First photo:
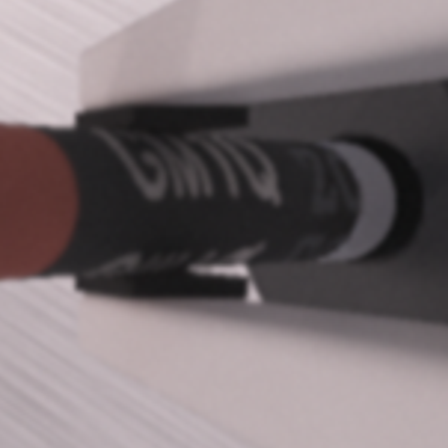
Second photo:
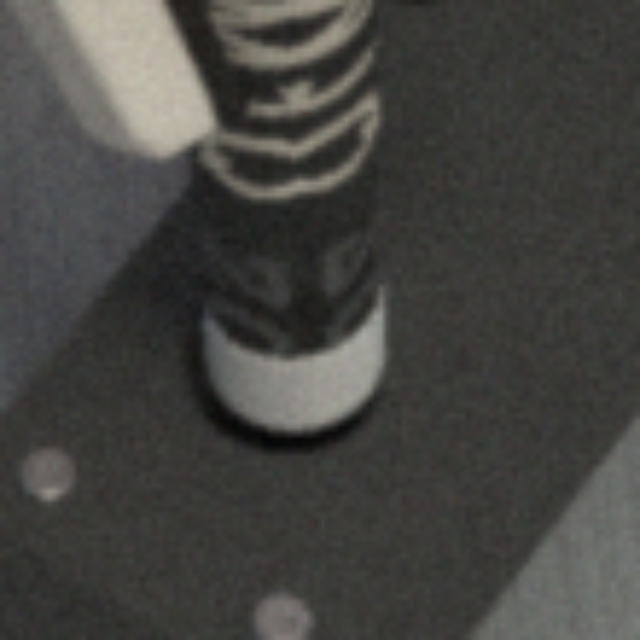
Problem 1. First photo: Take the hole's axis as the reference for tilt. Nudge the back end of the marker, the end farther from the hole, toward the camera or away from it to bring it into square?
Away from it
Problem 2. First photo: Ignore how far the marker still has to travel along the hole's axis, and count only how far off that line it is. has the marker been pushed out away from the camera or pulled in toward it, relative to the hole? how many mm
pushed out away from the camera, 1 mm
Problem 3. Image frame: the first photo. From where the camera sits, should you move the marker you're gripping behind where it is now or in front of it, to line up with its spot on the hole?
In front
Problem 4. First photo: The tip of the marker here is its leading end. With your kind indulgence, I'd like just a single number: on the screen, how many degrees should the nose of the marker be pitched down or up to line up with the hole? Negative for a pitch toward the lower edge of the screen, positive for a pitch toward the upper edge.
+7°
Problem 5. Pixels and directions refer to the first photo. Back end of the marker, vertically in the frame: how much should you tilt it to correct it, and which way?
7°, down
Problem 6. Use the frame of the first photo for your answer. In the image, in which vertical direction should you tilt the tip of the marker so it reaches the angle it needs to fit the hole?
Up
